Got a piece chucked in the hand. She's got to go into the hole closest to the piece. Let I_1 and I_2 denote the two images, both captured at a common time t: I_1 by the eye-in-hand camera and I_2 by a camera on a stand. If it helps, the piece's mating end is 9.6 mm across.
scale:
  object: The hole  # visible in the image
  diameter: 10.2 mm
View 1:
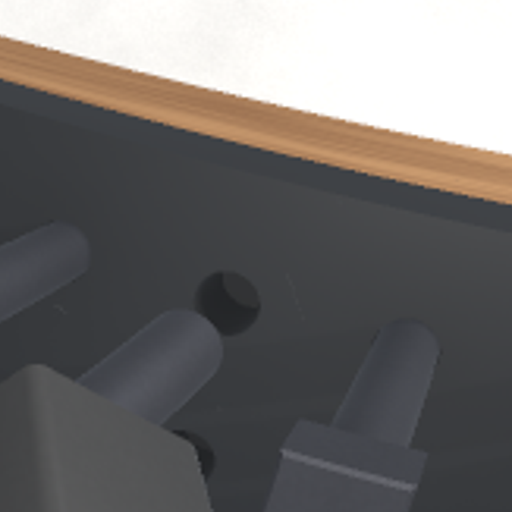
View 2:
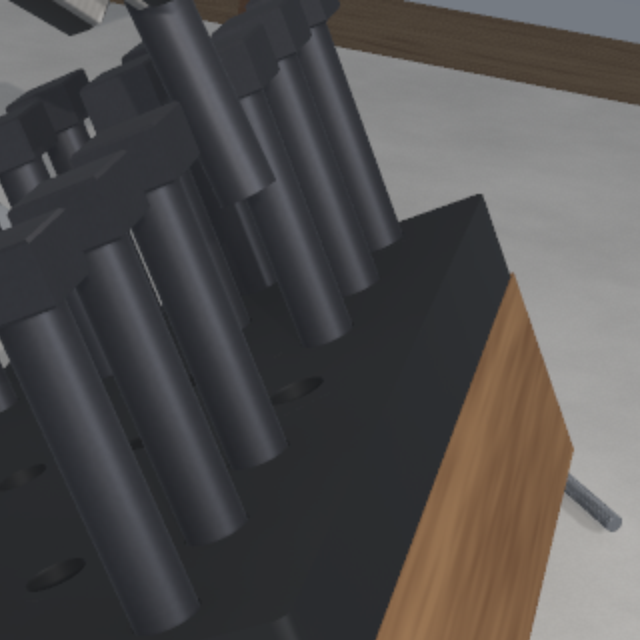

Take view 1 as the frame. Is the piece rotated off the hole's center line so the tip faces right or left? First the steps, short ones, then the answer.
Tip at [184, 346]
10 mm back along its center line: [147, 379]
If it were straight, that would be at [154, 374]
The difference has a component of 7.6 px left
At about 8.75 px/mm, that's 7.6 / 8.75 = 0.9 mm
Its rear end leans asin(0.9 / 10) = 5° that way, so its tip points right
Answer: Right
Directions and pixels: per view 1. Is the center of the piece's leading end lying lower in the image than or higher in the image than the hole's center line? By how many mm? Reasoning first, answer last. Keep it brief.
Tip at [184, 346], hole at [226, 303]
Gap along the axis ≈ 34.4 mm
Pushed straight in, it lands at [260, 272]
Its miss has a component of 33.9 px toward the top of the picture
Scale that way ≈ 6.42 px/mm
Offset = 33.9 / 6.42 = 5.3 mm
Answer: 5.3 mm higher
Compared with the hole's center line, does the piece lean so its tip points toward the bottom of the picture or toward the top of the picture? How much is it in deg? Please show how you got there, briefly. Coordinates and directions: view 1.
Tip at [184, 346]
10 mm back along its center line: [147, 379]
If it were straight, that would be at [154, 374]
The difference has a component of 6.3 px toward the bottom of the picture
At about 8.29 px/mm, that's 6.3 / 8.29 = 0.8 mm
Its rear end leans asin(0.8 / 10) = 5° that way, so its tip points toward the top of the picture
Answer: 5° up
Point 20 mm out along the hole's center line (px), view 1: [182, 345]
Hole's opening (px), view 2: [295, 390]
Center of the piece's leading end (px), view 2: [248, 193]
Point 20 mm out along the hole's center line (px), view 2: [252, 282]
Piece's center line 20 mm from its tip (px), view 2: [193, 76]
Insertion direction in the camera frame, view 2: [0.41, 0.83, 0.37]
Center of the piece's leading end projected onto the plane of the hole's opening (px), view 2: [325, 388]
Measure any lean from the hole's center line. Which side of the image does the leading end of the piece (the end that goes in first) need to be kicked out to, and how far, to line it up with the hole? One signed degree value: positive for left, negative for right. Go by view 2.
4°
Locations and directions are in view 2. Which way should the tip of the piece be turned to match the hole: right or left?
Left
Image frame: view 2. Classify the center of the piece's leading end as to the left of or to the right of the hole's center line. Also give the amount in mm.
4.7 mm right
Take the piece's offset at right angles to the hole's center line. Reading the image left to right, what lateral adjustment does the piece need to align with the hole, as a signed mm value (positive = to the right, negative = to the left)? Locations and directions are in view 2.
-4.7 mm
